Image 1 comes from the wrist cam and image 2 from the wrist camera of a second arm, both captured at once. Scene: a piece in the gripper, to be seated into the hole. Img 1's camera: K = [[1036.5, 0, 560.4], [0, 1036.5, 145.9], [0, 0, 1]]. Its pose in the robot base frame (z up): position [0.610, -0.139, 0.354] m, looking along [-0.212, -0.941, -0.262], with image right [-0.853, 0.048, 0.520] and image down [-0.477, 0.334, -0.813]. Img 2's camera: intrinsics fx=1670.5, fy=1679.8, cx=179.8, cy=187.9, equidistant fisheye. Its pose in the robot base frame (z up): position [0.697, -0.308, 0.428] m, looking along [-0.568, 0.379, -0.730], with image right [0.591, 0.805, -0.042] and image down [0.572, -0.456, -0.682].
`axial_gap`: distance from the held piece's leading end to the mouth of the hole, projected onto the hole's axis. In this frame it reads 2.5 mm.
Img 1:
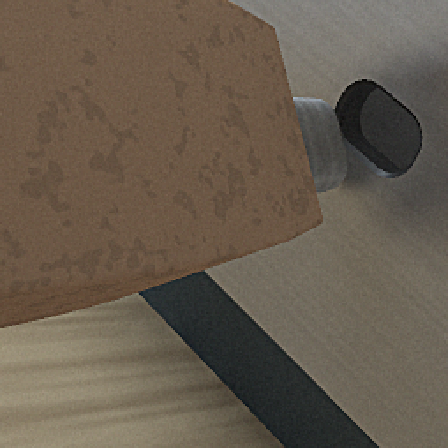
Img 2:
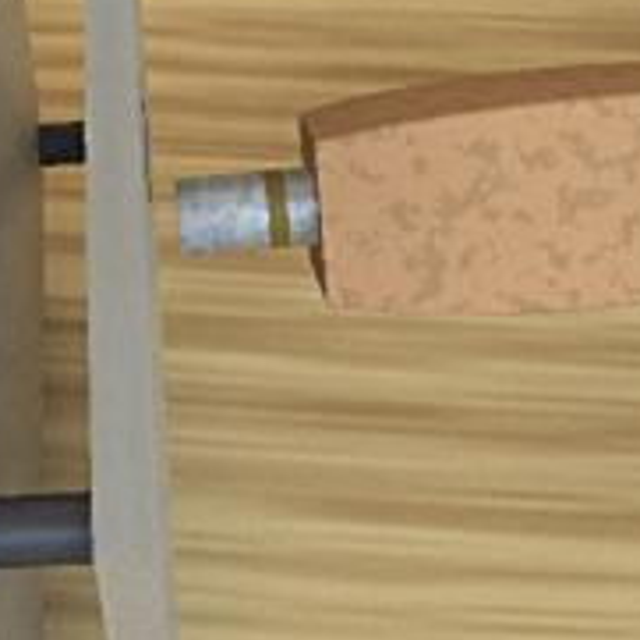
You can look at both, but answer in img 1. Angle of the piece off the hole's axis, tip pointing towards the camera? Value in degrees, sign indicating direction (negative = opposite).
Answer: -1
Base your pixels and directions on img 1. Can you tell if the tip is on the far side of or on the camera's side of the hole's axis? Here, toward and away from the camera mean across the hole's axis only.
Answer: Far side
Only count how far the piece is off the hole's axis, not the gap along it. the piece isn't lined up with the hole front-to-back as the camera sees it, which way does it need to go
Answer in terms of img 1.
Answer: forward, toward the camera
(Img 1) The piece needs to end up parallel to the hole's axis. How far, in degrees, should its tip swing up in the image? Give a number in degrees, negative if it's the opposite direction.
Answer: 1
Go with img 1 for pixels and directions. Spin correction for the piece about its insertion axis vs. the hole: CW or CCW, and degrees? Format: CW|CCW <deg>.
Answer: CCW 37
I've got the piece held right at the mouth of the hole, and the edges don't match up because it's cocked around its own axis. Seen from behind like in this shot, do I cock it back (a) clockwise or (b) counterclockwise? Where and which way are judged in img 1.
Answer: b
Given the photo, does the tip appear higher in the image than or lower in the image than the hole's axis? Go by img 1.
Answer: Lower
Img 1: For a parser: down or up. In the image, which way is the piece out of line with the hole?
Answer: down
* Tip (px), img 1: (320, 145)
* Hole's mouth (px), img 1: (376, 128)
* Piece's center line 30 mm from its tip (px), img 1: (101, 145)
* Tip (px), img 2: (177, 216)
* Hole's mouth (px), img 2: (147, 153)
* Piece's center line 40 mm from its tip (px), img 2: (590, 178)
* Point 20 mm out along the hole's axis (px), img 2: (358, 140)
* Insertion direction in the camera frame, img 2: [-1.00, 0.06, 0.00]
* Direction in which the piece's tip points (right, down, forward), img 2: [-1.00, 0.09, 0.01]
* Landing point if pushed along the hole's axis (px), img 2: (151, 218)
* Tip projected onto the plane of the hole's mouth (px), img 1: (334, 145)
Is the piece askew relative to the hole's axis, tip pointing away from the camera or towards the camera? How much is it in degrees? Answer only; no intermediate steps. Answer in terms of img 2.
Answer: Away, 1°
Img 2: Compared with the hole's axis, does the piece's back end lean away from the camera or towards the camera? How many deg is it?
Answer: Towards, 1°
